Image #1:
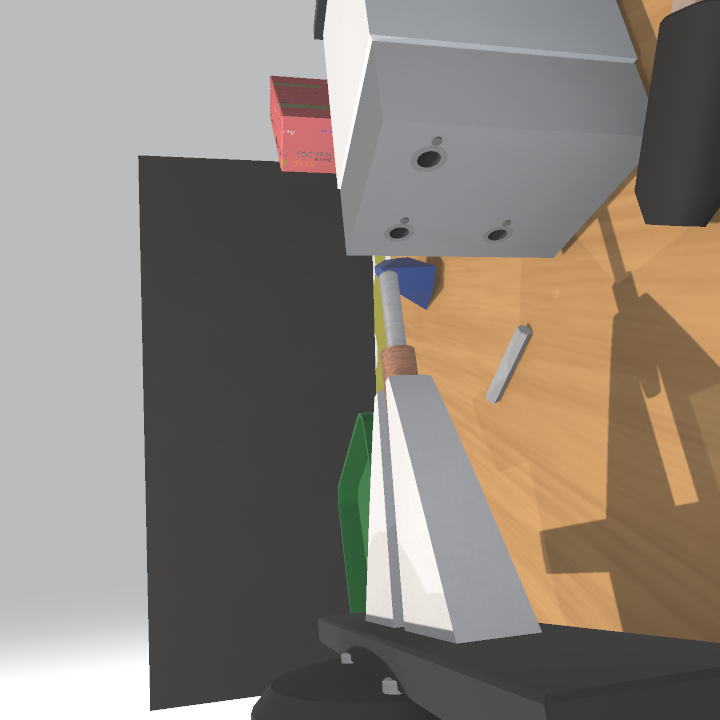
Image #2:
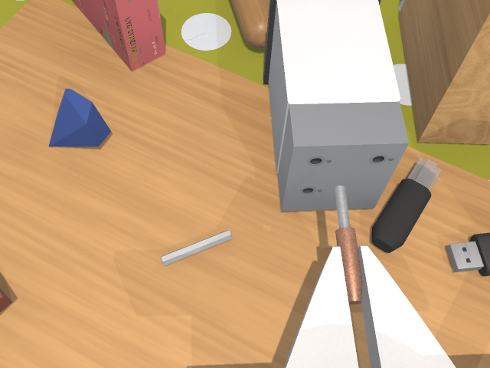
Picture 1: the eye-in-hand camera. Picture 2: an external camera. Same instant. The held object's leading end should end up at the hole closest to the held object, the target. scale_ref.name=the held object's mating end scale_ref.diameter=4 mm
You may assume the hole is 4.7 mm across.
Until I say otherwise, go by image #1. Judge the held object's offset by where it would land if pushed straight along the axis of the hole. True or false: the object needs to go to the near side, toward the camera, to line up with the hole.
False
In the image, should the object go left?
No
